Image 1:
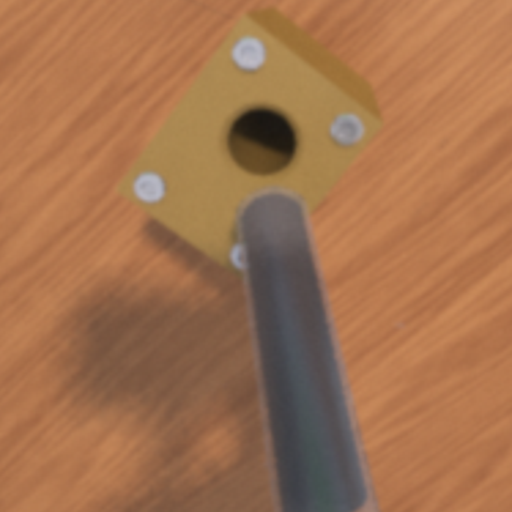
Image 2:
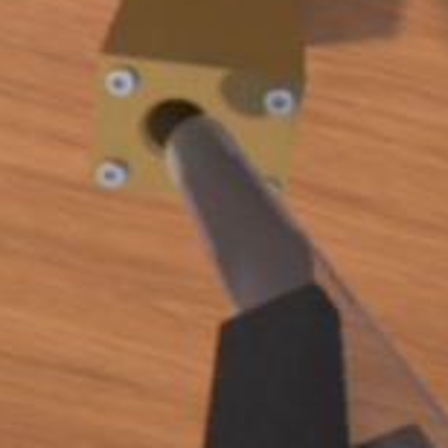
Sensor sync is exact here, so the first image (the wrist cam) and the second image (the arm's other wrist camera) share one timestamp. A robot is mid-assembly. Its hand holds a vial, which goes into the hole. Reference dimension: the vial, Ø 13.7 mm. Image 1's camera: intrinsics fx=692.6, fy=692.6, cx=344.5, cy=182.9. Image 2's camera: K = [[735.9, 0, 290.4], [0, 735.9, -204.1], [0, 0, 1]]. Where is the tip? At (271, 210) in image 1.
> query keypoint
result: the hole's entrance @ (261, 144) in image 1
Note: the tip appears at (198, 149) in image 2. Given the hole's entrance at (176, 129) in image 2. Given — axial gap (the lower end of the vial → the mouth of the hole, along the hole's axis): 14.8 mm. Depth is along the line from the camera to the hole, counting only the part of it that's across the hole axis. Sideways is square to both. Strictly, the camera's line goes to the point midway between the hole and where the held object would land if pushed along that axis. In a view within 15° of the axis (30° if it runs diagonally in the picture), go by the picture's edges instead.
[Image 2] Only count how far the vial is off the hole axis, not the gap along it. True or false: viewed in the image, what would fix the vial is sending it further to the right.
False
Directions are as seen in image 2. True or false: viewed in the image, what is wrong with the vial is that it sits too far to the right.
True
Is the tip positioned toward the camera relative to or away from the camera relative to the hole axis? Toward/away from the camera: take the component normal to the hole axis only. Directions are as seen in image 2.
Toward
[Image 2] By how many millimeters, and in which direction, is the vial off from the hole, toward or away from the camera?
8.8 mm toward the camera
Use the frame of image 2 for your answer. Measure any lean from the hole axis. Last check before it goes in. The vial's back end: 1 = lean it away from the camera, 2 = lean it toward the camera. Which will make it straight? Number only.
1
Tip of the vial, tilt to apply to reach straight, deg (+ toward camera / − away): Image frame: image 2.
27°
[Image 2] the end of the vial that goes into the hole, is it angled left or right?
left
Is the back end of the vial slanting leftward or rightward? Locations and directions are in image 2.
It slants rightward.
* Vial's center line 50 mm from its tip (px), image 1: (316, 456)
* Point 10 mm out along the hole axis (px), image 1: (255, 154)
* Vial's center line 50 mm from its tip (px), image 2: (260, 254)
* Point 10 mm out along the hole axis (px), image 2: (170, 162)
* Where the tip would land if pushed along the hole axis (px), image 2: (205, 101)
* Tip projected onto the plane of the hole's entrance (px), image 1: (277, 188)
